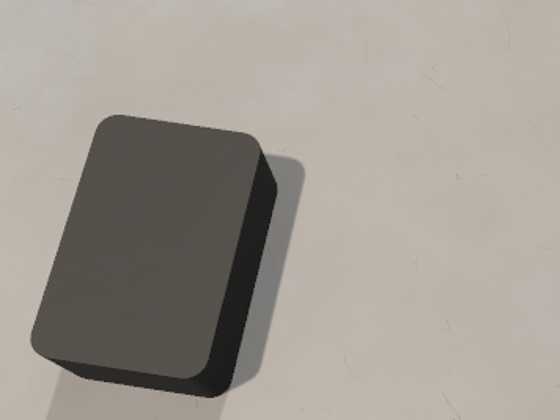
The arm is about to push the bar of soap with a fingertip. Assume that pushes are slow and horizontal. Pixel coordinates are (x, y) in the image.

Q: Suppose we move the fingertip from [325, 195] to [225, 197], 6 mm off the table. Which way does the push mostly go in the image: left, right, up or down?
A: left

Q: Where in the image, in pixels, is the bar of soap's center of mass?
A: [164, 256]

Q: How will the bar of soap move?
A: It slides, and turns counterclockwise by about 10° (seen from above).
